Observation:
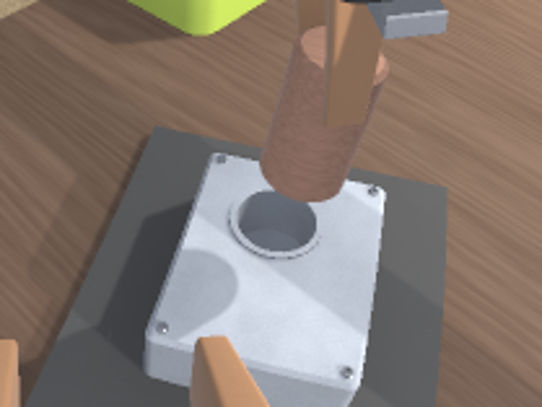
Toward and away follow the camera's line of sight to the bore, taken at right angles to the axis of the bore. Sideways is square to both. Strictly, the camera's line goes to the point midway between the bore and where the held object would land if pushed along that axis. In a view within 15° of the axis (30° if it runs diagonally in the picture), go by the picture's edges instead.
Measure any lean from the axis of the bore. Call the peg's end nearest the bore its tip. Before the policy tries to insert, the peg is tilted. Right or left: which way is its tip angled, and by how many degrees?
Left, 6 degrees
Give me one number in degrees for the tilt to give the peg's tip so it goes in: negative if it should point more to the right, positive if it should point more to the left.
-6°
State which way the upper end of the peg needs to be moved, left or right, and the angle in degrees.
Left, 6 degrees
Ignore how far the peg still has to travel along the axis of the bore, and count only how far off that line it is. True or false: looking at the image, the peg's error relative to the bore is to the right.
True
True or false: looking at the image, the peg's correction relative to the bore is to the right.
False
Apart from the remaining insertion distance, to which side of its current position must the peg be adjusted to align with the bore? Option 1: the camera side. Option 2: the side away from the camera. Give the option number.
2
